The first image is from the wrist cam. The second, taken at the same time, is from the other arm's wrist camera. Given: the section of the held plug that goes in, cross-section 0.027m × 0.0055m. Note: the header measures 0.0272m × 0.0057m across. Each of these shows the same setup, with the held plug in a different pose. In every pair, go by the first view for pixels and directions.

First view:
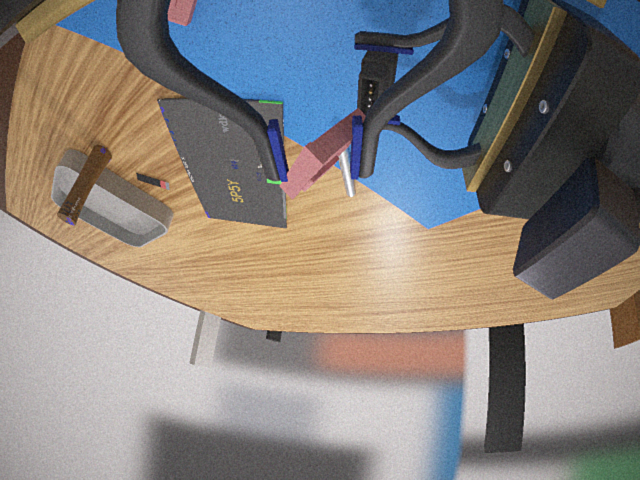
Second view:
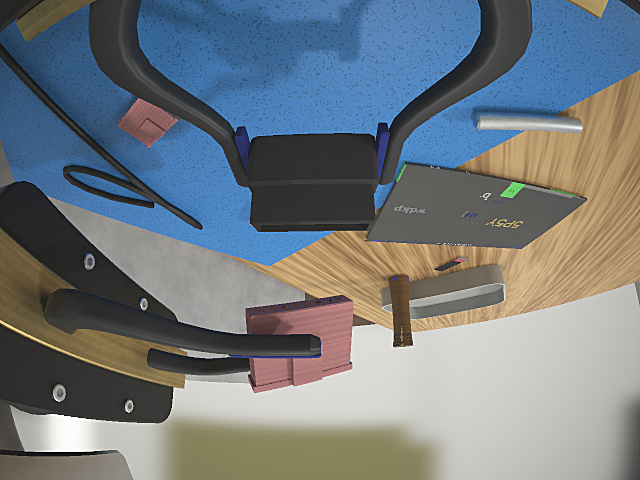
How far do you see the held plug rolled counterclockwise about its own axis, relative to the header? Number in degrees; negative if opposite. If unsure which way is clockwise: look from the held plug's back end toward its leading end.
-28
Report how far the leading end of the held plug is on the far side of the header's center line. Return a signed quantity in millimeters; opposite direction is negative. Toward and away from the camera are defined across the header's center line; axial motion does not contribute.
-2
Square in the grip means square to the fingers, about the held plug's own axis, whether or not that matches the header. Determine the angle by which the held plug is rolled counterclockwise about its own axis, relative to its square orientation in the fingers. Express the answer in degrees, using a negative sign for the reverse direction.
-30
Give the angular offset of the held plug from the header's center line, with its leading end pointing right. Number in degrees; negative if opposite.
21
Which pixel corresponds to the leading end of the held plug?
(345, 136)
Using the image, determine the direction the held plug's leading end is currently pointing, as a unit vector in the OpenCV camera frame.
[0.65, -0.68, 0.34]

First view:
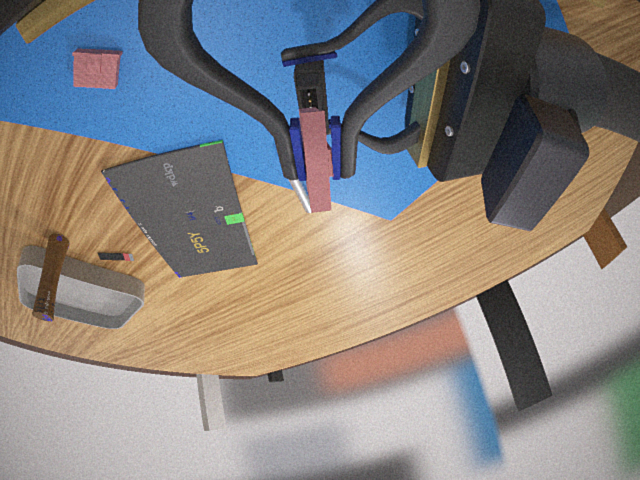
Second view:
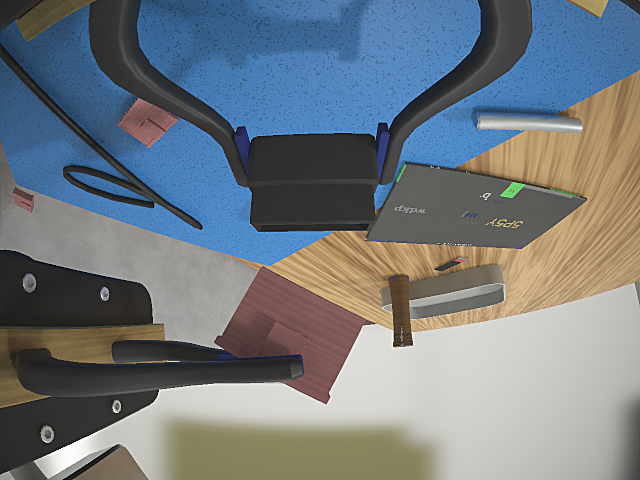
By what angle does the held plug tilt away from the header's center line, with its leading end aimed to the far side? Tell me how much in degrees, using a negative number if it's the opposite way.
29
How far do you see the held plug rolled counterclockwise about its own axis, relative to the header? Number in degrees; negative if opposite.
-2
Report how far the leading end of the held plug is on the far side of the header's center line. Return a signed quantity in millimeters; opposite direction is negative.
0
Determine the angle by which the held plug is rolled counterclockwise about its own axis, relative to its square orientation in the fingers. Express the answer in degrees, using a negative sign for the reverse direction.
2
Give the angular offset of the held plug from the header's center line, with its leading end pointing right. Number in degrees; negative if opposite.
-5
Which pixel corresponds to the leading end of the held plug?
(310, 147)
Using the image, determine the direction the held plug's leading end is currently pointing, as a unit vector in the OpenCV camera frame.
[-0.11, -0.51, 0.85]

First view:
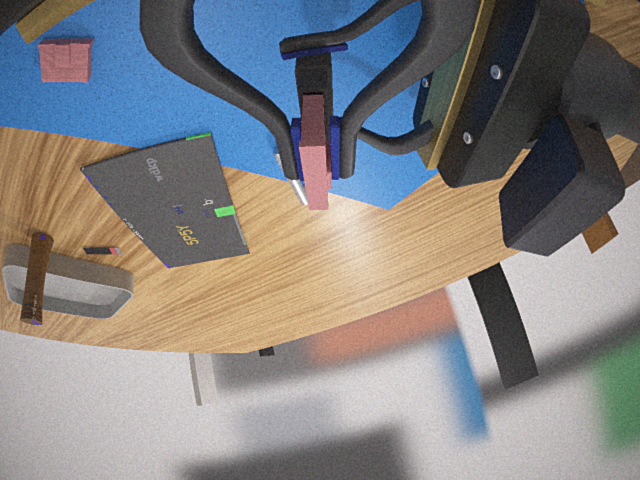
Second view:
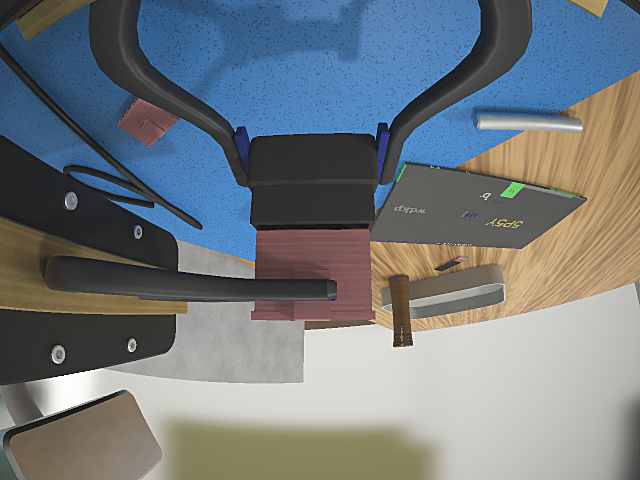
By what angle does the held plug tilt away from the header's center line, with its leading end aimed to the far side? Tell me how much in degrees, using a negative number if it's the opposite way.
0
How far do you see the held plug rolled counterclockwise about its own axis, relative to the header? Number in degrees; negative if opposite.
0
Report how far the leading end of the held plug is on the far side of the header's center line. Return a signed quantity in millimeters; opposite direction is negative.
0
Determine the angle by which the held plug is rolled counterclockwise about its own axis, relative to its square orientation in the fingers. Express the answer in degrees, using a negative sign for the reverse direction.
0
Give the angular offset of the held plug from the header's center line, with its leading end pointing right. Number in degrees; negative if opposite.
0
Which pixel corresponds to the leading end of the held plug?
(316, 128)
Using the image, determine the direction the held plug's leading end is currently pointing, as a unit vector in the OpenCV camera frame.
[-0.01, -0.91, 0.42]
